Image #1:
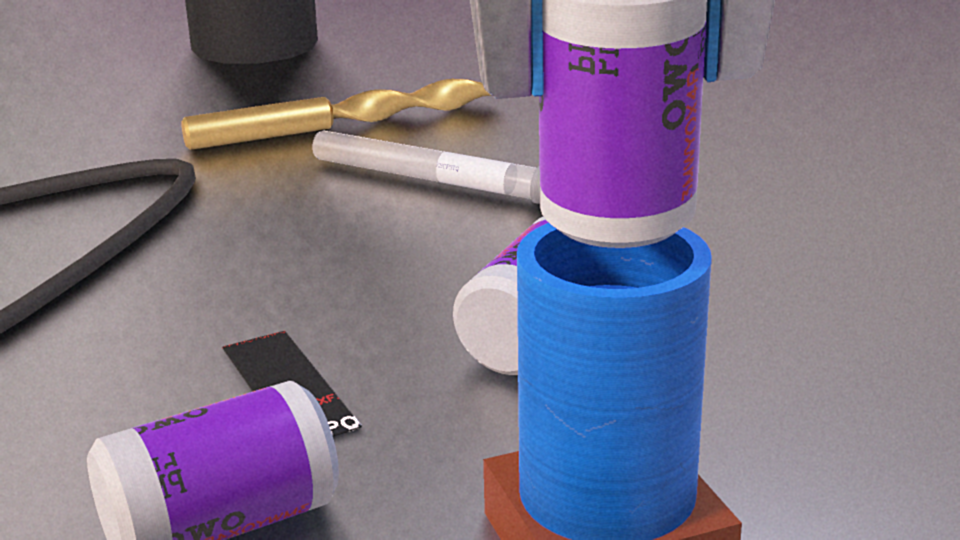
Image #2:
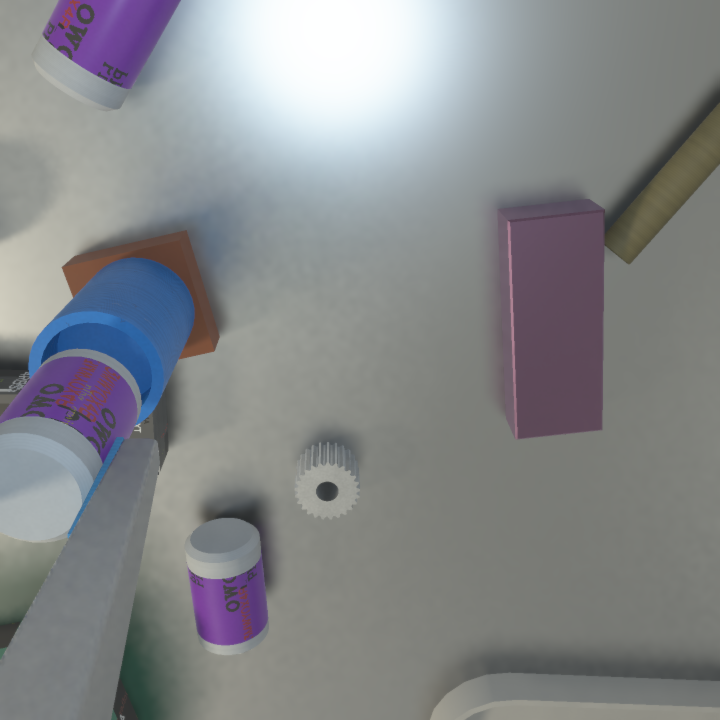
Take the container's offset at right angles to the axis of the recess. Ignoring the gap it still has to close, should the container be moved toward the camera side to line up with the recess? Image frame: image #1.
No

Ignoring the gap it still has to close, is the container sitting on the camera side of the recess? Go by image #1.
Yes

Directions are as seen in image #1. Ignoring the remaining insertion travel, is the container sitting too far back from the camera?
No.

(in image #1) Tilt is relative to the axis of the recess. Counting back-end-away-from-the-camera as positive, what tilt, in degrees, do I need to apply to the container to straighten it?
3 degrees

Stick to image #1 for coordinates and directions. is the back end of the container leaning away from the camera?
no
